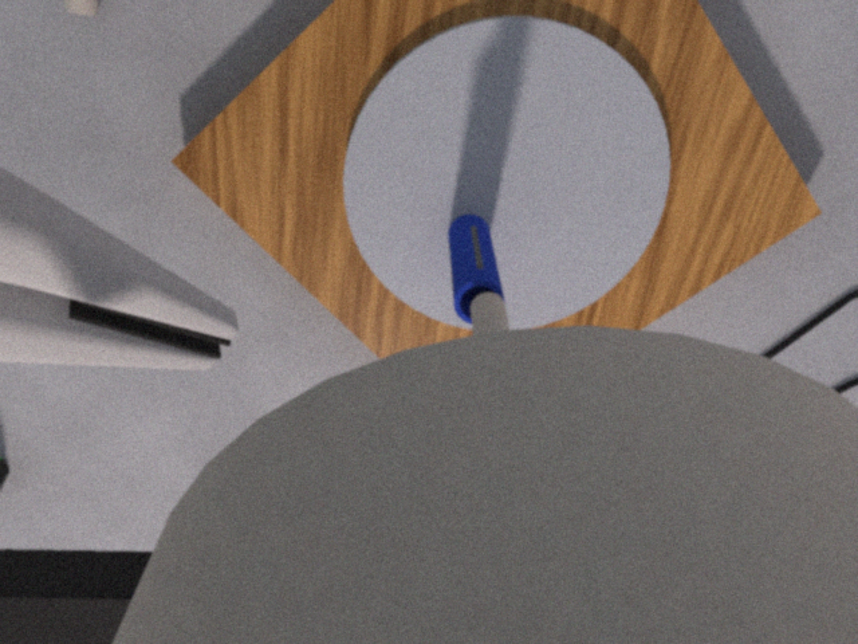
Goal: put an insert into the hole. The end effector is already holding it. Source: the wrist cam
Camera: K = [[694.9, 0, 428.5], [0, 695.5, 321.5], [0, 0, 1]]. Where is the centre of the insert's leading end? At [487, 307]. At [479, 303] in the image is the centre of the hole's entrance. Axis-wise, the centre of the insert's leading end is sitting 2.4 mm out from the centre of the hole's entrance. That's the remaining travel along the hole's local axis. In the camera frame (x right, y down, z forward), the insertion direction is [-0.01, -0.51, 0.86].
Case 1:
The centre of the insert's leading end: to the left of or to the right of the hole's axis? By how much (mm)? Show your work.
Tip at [487, 307], hole at [479, 303]
Gap along the axis ≈ 2.4 mm
Pushed straight in, it lands at [486, 301]
Its miss has a component of 7.9 px right
Scale that way ≈ 4.99 px/mm
Offset = 7.9 / 4.99 = 1.6 mm
Final answer: 1.6 mm right
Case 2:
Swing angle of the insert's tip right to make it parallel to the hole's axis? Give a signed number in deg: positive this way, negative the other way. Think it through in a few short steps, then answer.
Tip at [487, 307]
10 mm back along its center line: [491, 333]
If it were straight, that would be at [492, 334]
The difference has a component of 0.7 px left
At about 5.41 px/mm, that's 0.7 / 5.41 = 0.1 mm
Its tail end leans asin(0.1 / 10) = 1° that way, so its tip points right
Final answer: -1
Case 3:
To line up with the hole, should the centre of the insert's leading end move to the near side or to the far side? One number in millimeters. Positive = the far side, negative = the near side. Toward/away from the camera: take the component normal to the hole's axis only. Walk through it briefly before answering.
Tip at [487, 307], hole at [479, 303]
Gap along the axis ≈ 2.4 mm
Pushed straight in, it lands at [486, 301]
Its miss has a component of 0.2 px to the near side
Scale that way ≈ 4.34 px/mm
Offset = 0.2 / 4.34 = 0.0 mm
Final answer: 0.0
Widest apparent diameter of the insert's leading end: 35 px
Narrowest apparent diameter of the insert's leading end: 30 px
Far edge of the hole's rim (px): [481, 319]
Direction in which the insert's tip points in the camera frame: [0.01, -0.50, 0.87]
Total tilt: 1°
